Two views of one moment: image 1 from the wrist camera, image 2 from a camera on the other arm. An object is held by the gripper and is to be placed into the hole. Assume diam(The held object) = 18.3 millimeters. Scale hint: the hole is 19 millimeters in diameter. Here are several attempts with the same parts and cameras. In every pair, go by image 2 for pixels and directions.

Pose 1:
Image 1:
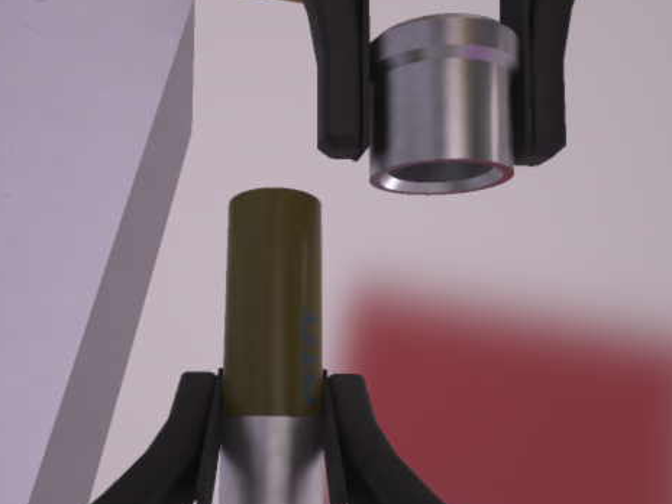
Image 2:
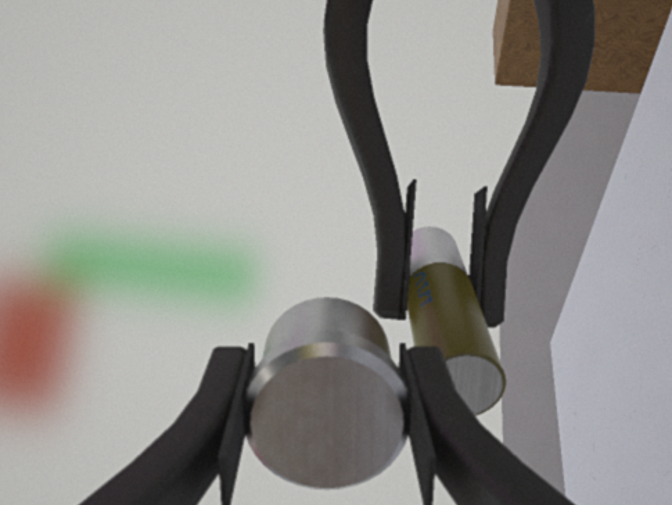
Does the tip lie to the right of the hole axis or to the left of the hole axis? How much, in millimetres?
Right, 27 mm

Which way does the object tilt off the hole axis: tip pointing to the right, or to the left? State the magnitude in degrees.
Left, 3 degrees

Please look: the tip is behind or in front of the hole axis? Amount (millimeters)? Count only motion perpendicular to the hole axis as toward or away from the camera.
Behind, 16 mm
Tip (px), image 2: [464, 387]

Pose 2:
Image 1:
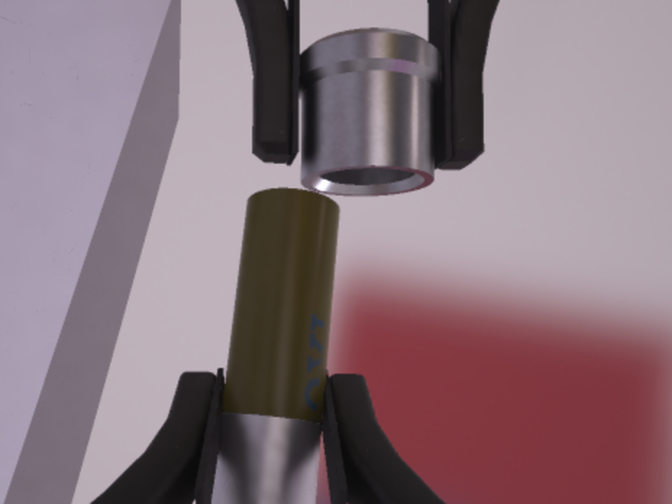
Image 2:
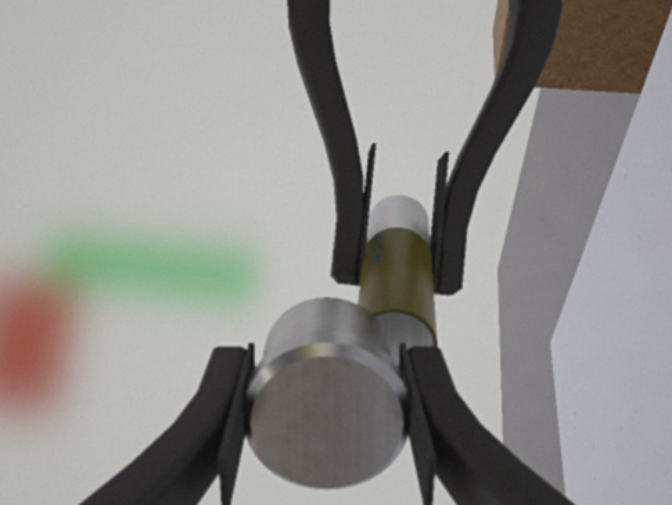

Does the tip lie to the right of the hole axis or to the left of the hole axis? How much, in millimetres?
Right, 14 mm

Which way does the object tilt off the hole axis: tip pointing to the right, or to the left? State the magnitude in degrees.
Left, 7 degrees

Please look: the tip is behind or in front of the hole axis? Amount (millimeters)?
Behind, 2 mm
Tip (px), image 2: [394, 345]
